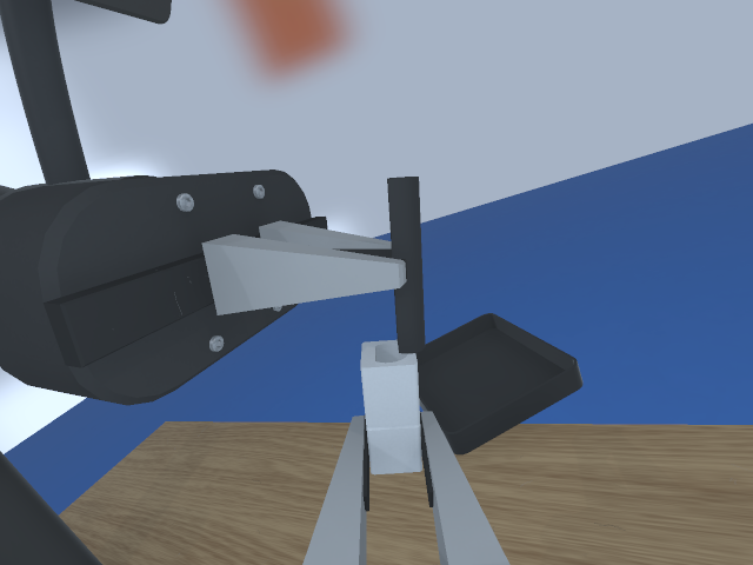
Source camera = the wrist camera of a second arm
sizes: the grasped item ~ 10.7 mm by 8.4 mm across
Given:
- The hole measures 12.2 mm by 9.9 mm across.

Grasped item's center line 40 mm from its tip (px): [400, 214]
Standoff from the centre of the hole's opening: 0 mm

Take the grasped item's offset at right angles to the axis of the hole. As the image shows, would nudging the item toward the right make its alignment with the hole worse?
Yes

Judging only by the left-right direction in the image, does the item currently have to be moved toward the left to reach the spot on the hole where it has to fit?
Yes
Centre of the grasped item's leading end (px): [407, 345]
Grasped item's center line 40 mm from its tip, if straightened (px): [400, 214]

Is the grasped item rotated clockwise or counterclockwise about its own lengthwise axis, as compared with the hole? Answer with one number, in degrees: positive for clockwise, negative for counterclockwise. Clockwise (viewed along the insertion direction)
0

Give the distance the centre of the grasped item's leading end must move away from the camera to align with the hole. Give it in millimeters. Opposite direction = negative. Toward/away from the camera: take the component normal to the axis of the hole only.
-4

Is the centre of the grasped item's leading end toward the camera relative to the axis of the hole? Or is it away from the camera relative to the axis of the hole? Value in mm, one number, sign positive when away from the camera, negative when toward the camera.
4
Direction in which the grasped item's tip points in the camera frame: [0.07, 0.95, 0.30]

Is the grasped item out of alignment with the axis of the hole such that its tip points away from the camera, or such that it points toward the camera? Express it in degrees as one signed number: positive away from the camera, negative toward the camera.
0
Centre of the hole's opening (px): [388, 352]
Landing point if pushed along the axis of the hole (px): [407, 345]
